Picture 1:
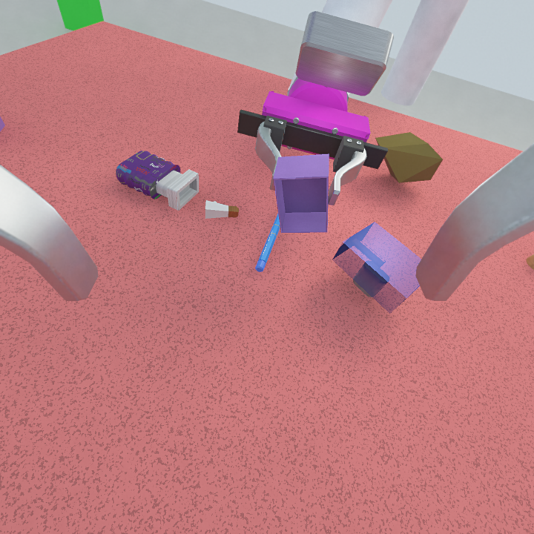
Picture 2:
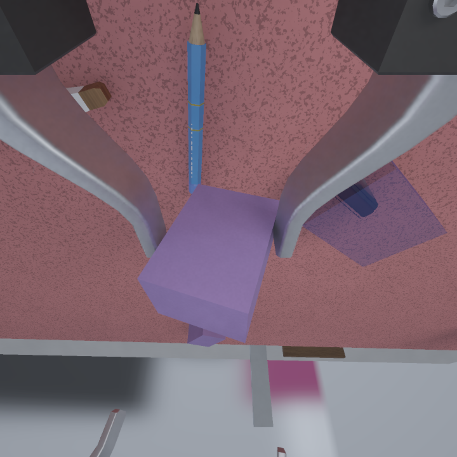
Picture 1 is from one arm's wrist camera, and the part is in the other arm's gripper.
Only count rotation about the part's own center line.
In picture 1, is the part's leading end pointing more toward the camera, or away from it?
Toward

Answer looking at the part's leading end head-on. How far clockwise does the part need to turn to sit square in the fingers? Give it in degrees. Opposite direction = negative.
18

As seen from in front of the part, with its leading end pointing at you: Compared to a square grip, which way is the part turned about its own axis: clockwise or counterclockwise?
Counterclockwise
